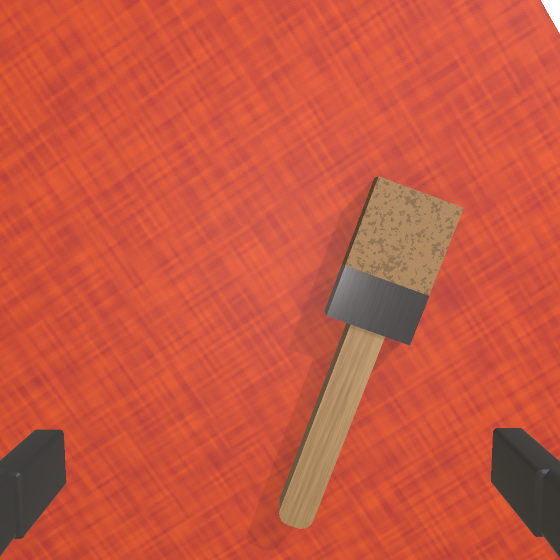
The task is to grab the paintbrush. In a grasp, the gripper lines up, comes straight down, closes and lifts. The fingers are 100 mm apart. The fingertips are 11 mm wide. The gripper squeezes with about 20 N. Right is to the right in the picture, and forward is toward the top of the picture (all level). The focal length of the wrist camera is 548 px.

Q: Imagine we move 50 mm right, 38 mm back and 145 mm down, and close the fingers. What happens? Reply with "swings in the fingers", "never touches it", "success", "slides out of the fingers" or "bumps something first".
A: success
